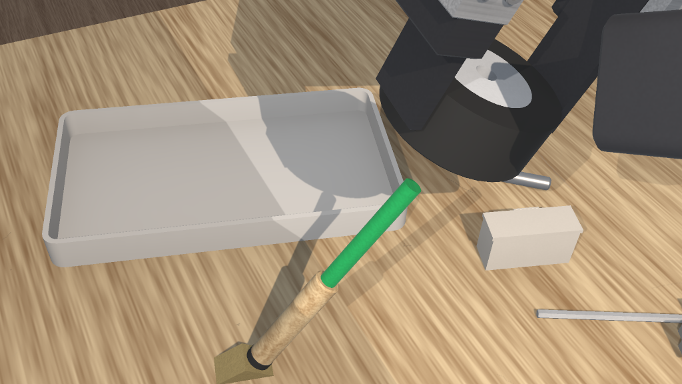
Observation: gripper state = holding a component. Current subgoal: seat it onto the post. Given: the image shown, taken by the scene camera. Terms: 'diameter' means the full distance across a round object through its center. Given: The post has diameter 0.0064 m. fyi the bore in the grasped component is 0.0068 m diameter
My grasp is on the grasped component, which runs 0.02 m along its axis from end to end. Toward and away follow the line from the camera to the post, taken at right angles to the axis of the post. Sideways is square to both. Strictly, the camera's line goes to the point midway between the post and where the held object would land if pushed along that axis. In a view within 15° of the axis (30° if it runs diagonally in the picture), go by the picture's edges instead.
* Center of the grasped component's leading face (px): [452, 124]
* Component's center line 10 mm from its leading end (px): [469, 99]
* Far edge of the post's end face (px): [415, 182]
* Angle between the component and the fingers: 0.0°
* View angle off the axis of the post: 64.4°
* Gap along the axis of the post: 25 mm
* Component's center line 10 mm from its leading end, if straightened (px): [473, 99]
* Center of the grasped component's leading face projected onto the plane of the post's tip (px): [402, 180]

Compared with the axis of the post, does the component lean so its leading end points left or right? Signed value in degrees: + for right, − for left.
+6.6

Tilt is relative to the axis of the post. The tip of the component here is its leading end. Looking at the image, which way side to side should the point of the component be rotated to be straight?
Left

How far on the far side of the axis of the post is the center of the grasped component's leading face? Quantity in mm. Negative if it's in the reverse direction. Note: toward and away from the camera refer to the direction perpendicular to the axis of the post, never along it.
-3

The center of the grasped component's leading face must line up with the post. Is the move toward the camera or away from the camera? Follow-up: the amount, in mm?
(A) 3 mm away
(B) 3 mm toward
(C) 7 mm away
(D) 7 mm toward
A

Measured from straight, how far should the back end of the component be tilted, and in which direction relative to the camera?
9.2°, away from the camera

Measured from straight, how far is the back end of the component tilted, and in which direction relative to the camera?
9.2°, toward the camera

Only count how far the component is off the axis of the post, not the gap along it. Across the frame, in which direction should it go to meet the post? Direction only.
right

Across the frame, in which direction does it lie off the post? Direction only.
left
